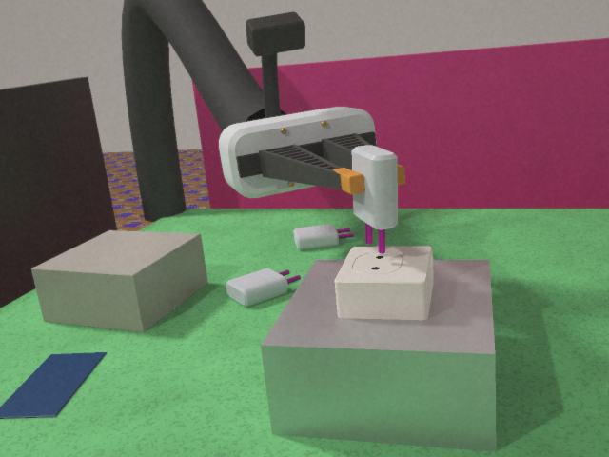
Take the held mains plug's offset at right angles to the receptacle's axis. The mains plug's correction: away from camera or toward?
Toward the camera.
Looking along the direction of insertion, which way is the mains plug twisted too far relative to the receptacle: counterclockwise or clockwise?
counterclockwise
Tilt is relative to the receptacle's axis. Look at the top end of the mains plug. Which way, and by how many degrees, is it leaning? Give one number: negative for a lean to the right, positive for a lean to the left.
-3°
